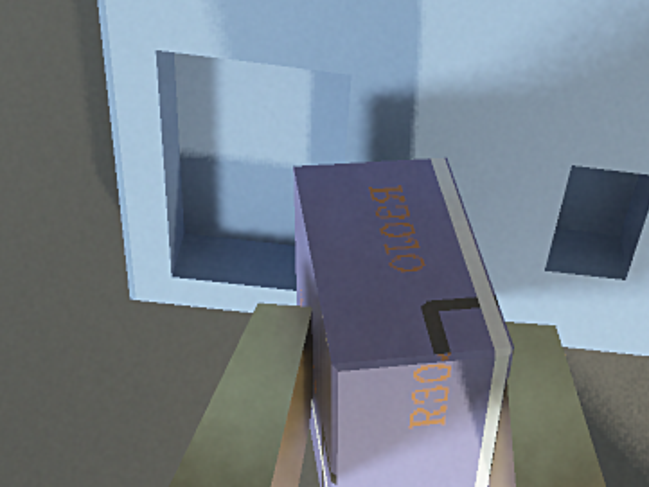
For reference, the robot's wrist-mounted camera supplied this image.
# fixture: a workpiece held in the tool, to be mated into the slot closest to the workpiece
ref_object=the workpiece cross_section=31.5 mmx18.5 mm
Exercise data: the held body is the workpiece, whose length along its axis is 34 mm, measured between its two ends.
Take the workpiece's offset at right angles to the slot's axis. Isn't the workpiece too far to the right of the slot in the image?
Yes

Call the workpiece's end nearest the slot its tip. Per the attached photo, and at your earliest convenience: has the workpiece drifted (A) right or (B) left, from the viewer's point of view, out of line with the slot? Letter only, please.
A

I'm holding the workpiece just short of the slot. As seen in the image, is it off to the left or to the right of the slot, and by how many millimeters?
To the right, 16.2 mm

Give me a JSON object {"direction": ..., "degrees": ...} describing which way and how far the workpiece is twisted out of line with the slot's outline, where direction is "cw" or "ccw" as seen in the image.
{"direction": "ccw", "degrees": 3}

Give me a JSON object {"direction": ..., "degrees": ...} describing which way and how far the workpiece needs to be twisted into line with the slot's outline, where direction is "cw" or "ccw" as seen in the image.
{"direction": "cw", "degrees": 3}

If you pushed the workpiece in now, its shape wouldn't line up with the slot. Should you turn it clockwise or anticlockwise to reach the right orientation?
Turn it clockwise.

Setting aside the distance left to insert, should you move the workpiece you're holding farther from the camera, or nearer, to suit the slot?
Nearer

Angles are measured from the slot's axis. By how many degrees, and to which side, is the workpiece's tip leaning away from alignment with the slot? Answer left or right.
13 degrees, left

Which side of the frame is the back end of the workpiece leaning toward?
Right
